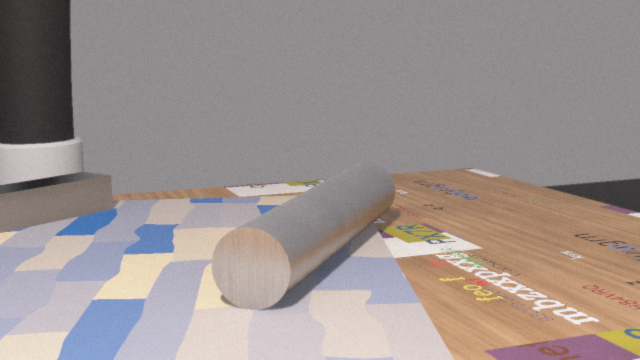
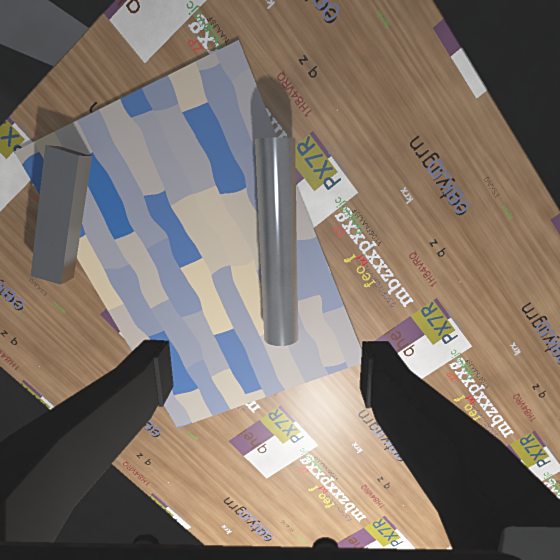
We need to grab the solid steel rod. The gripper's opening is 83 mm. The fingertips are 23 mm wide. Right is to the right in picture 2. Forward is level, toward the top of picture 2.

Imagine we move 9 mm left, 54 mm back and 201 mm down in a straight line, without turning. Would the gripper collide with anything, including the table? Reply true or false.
false
